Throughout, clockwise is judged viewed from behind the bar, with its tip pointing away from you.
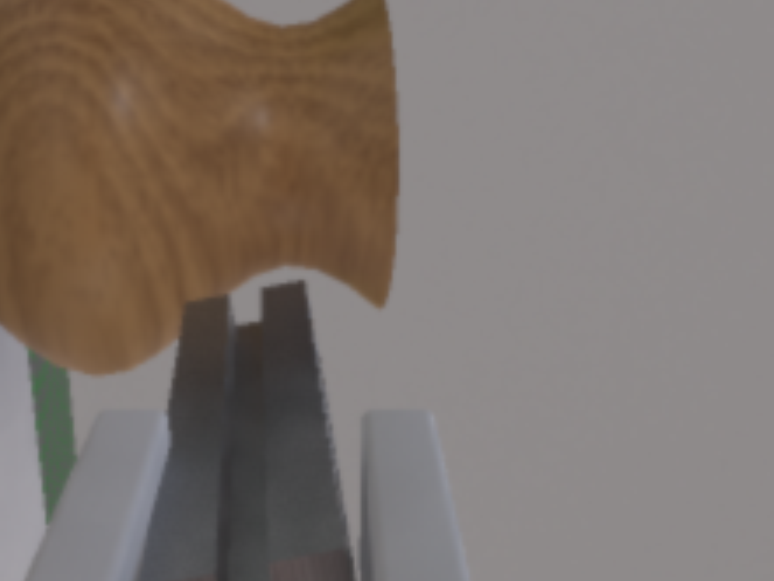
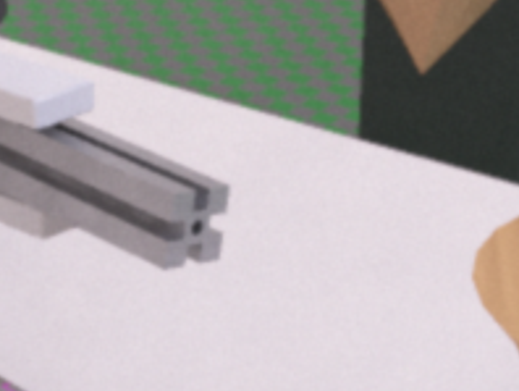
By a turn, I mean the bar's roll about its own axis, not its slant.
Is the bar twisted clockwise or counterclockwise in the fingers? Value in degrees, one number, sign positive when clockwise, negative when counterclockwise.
-10
